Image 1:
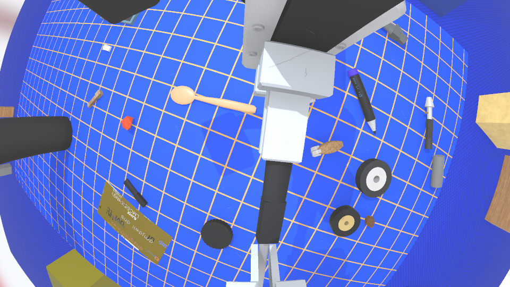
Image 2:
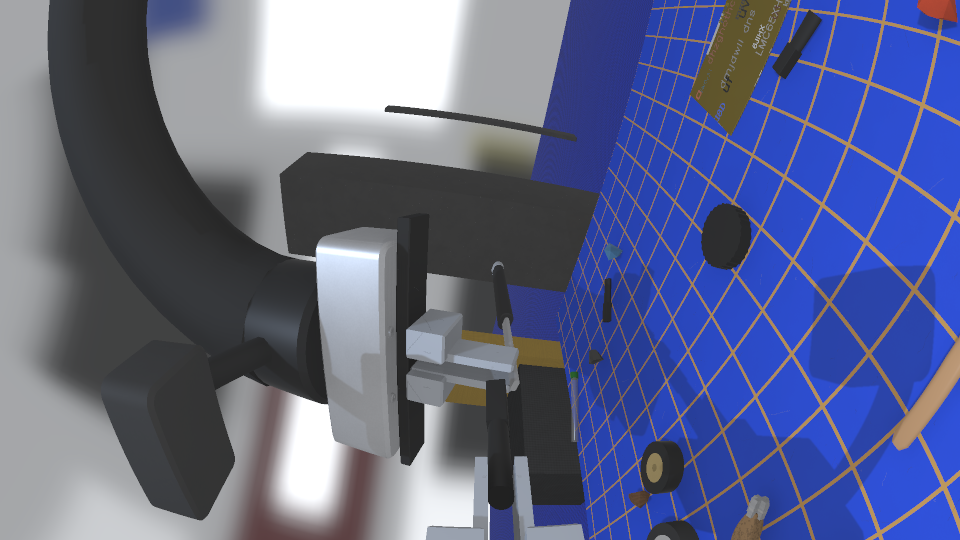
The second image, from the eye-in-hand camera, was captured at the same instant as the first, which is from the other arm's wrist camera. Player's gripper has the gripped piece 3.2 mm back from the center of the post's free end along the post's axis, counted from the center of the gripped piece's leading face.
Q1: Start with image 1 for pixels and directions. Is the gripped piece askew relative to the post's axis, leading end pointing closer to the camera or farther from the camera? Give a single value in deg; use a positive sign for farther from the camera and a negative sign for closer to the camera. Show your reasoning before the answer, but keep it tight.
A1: If it were straight, the gripped piece would be seen about 57° from end-on
It's seen about 57° from end-on
Its rear end leans 57 - 57 = 0°
So: 0
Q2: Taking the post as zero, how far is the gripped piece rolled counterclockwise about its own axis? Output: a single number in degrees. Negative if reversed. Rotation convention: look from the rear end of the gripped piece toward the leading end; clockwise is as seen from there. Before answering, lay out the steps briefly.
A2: Across its leading end, its midline runs from (256,240) to (276,239)
Matched to the post, that would run from (256,237) to (276,242)
So it's rolled about 29° counterclockwise
So: 29
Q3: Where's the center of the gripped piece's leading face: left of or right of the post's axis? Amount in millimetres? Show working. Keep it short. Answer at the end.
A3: Leading end at (266,240), post at (265,237)
Gap along the axis ≈ 3.2 mm
Pushed straight on, it lands at (266,244)
Its miss has a component of 1.9 px right
Scale that way ≈ 1.77 px/mm
Offset = 1.9 / 1.77 = 1.1 mm
So: Right, 1.1 mm
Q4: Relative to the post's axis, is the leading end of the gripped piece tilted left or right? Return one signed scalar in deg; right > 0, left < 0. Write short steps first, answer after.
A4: Leading end at (266,240)
30 mm back along its center line: (275,189)
If it were straight, that would be at (273,188)
The difference has a component of 2.3 px right
At about 2.04 px/mm, that's 2.3 / 2.04 = 1.1 mm
Its rear end leans asin(1.1 / 30) = 2° that way, so its leading end points left
So: -2
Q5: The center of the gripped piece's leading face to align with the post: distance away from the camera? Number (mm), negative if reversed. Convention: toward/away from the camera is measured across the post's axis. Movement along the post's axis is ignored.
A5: 7.9
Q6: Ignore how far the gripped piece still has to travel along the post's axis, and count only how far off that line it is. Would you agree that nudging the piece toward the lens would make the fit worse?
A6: Yes
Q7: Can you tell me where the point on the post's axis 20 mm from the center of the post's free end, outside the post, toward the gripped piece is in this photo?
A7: (269,206)
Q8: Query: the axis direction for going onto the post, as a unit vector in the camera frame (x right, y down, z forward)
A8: [-0.08, 0.99, 0.13]
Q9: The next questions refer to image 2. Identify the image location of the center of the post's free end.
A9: (514,385)
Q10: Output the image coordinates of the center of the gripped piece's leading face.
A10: (496,389)
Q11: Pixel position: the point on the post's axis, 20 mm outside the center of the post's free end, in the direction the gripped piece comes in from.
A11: (519,415)
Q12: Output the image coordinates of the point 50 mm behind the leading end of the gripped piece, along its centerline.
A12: (500,484)
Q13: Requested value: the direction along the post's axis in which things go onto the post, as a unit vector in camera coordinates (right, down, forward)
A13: [0.00, -0.34, 0.94]
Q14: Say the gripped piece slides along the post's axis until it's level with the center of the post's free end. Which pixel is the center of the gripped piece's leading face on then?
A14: (496,385)
